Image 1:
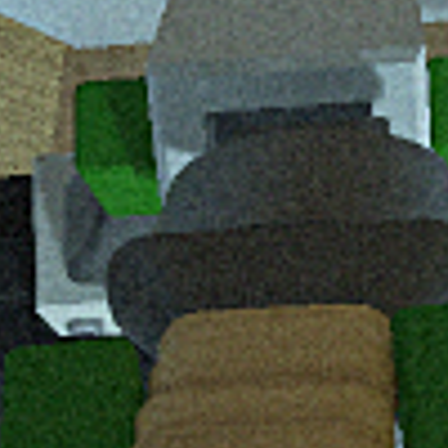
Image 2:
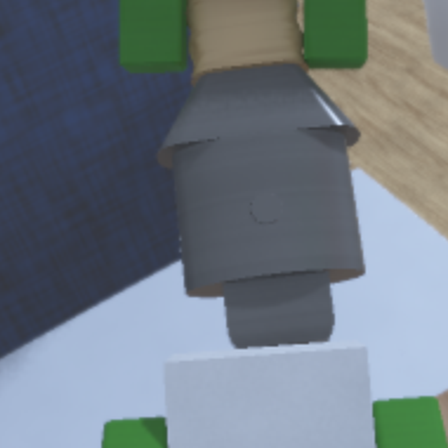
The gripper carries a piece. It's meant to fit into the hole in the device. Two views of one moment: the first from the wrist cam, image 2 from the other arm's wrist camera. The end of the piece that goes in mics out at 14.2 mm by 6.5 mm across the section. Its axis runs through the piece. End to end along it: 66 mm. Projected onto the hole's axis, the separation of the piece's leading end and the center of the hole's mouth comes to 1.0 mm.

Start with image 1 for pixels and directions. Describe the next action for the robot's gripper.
Swing the piece's back end 3 deg right, pivoting on its tip. Shift the piece 2.5 mm left. Then slide it straight in.
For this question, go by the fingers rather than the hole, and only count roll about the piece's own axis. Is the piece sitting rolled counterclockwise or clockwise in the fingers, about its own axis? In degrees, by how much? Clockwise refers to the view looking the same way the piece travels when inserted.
0 deg
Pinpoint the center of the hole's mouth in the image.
(289,145)
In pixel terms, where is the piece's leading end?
(316,149)
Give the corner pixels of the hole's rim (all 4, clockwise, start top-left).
(203,112), (370,100), (375,177), (211,188)
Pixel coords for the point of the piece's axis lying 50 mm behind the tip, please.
(267,421)
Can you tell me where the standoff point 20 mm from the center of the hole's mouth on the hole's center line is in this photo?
(282,231)
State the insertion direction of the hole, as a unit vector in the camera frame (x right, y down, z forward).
[0.02, -0.42, 0.91]
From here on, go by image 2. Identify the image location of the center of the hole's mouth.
(265,356)
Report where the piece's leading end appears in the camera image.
(283,347)
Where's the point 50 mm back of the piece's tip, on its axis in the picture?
(243,21)
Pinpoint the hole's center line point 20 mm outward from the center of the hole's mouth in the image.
(255,214)
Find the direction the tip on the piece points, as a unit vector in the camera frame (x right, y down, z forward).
[0.12, 0.98, -0.15]
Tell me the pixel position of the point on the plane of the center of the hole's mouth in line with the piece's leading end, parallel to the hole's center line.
(284,355)
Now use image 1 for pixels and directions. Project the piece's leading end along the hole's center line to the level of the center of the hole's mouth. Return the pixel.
(316,145)
